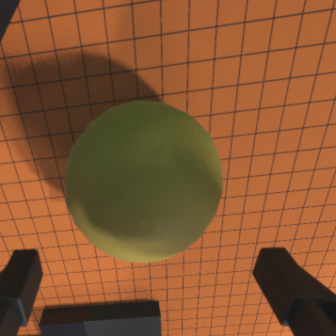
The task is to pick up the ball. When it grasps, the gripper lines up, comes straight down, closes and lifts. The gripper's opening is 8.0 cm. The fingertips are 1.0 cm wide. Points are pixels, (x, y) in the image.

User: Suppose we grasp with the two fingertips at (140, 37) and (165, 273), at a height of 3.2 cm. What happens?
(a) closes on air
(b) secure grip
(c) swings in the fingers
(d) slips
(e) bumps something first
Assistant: b
